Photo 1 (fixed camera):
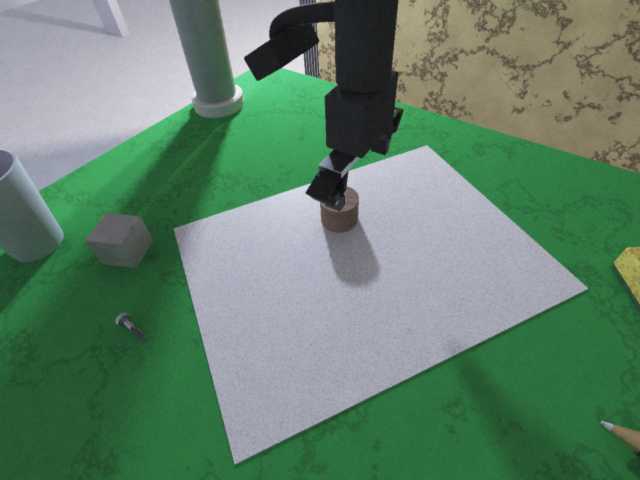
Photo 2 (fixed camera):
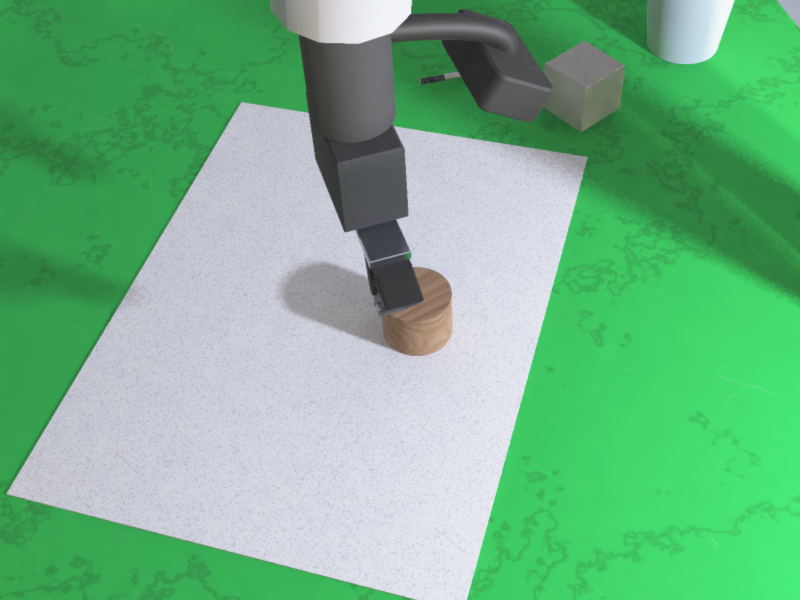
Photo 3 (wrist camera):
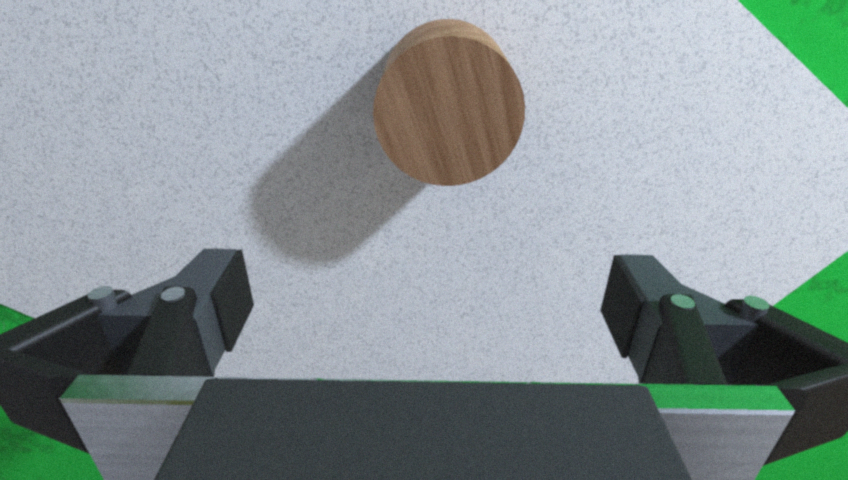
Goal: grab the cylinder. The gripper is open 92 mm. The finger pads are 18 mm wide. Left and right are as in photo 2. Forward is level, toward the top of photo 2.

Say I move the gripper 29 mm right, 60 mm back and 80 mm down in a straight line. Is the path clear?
No.
